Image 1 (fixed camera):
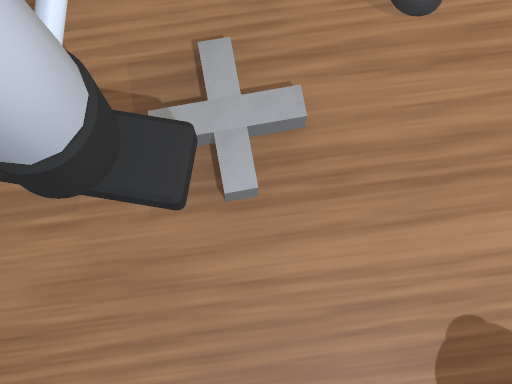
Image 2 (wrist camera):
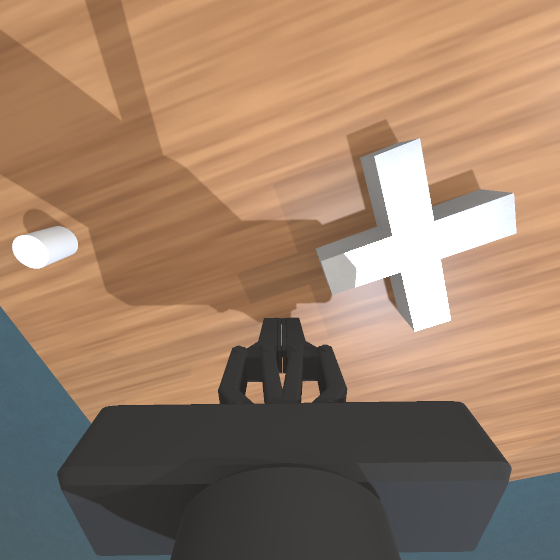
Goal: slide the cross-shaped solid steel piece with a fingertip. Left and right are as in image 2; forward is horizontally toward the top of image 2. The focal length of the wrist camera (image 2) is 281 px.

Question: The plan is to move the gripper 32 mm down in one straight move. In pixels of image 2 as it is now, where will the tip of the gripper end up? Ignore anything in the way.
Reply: [281, 305]

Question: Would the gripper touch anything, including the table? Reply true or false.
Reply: true

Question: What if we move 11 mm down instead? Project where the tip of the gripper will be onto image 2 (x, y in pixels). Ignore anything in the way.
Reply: [281, 320]
